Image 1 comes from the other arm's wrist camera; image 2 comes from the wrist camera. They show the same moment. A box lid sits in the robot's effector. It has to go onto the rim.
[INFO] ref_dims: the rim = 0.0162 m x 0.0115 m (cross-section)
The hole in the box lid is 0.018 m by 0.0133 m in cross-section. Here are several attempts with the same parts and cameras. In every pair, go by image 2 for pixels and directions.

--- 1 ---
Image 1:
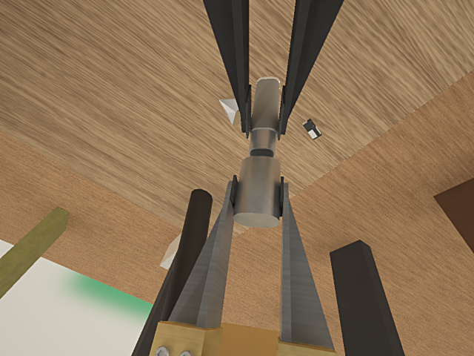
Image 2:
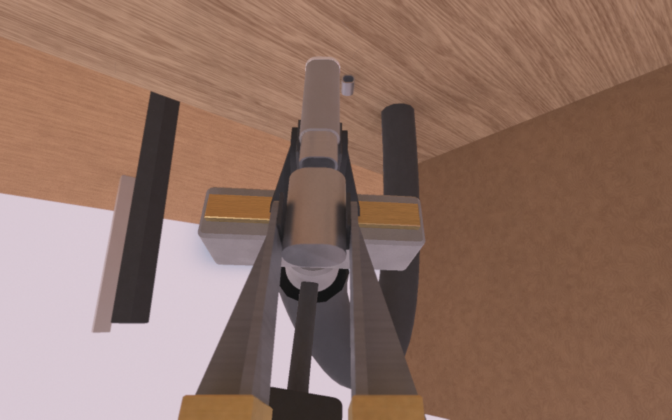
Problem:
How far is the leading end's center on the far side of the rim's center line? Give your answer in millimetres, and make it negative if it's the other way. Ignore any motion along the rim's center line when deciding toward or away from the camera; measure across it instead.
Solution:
0.0
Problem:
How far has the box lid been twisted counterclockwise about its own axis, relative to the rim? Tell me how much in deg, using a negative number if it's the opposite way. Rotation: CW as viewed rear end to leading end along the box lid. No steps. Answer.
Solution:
0
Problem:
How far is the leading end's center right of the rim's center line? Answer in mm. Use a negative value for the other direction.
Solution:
0.0
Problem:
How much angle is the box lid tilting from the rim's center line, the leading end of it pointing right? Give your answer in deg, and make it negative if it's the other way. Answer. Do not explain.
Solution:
0
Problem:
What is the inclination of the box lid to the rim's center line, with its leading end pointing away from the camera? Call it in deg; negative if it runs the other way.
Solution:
0
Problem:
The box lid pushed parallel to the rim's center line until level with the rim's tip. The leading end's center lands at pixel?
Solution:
(318, 165)

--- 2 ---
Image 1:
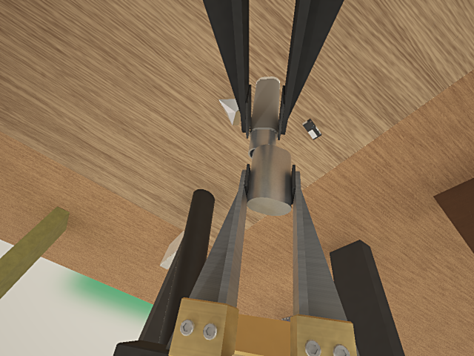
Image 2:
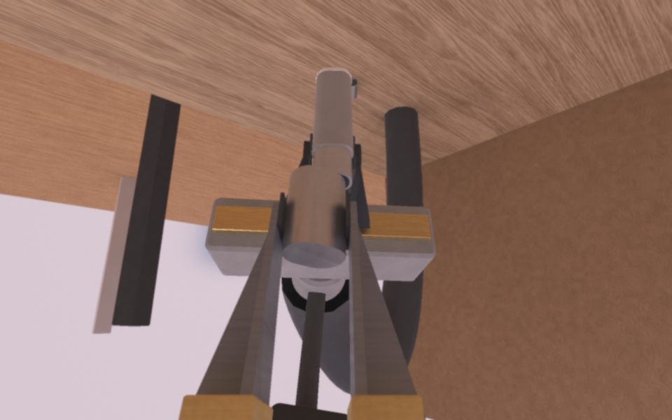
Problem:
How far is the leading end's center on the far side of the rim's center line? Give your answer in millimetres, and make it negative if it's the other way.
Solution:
-0.6
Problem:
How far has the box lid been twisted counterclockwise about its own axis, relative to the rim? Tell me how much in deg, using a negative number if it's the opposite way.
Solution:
-29
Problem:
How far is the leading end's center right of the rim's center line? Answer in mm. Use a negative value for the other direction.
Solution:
-5.9
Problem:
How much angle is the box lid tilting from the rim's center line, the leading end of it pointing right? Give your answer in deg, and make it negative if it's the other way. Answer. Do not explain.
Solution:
0
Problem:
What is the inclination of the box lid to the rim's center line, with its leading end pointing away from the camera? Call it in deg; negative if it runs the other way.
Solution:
0
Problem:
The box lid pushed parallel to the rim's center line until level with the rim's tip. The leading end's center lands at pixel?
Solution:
(317, 180)
